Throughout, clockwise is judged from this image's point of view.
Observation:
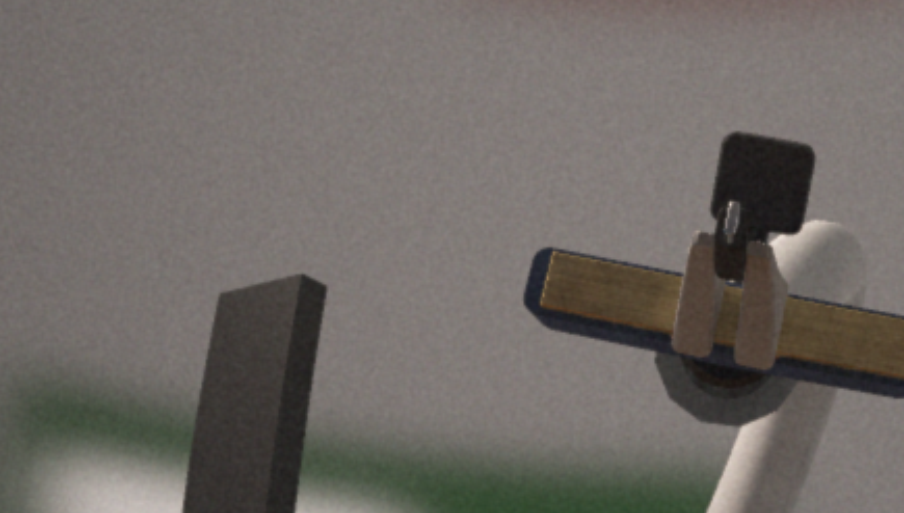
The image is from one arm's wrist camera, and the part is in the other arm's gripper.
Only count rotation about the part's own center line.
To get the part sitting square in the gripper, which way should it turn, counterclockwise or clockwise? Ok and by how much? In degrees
0°
